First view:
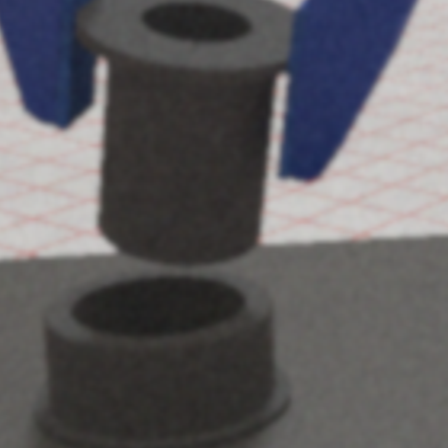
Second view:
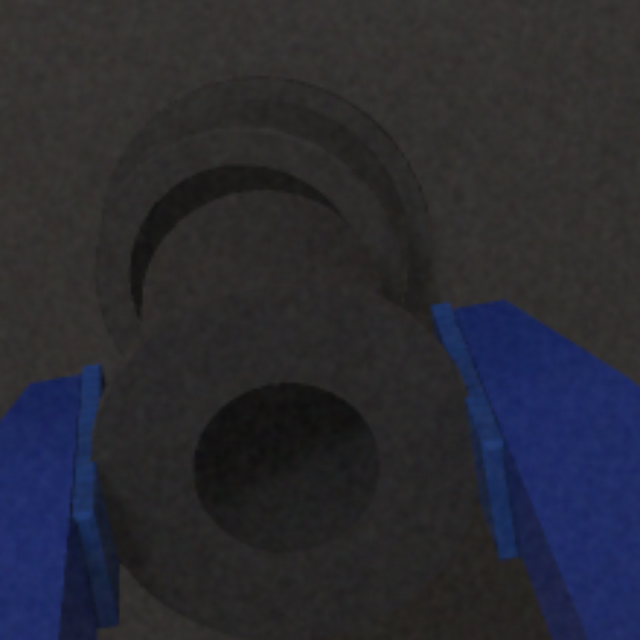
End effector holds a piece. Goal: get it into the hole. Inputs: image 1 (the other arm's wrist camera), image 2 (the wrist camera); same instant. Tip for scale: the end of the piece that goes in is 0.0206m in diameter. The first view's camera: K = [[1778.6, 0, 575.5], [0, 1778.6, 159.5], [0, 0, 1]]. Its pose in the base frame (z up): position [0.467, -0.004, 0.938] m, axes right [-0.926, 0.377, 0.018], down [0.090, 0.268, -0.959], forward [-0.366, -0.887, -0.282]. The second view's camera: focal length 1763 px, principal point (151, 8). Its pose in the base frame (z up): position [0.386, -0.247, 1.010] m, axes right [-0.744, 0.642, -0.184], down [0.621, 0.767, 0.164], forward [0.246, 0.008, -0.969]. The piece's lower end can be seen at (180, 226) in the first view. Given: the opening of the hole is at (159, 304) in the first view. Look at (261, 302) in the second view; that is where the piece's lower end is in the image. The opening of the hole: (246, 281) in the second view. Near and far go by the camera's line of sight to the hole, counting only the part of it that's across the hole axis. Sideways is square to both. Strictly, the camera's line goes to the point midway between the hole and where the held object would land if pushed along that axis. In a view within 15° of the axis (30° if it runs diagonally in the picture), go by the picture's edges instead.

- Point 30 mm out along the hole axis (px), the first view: (147, 76)
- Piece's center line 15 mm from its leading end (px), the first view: (189, 119)
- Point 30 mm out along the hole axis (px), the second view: (194, 405)
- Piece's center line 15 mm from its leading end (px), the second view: (273, 383)
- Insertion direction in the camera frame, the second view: [0.18, -0.16, 0.97]
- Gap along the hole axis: 10.4 mm
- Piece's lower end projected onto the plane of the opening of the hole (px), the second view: (275, 265)
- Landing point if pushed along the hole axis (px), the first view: (183, 303)
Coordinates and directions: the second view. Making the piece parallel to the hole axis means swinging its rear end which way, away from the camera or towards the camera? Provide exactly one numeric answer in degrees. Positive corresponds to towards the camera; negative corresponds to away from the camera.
1
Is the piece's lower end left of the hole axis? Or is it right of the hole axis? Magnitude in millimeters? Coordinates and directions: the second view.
1.9 mm right
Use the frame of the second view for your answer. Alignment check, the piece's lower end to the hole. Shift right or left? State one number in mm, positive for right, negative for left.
-1.9
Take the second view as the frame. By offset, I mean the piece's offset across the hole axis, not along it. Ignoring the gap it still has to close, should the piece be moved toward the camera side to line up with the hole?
No
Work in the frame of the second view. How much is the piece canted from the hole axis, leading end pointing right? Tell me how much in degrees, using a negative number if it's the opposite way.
-12
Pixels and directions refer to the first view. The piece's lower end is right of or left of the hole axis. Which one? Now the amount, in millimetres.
3.1 mm right
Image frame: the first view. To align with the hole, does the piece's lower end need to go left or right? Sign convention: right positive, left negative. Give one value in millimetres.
-3.1
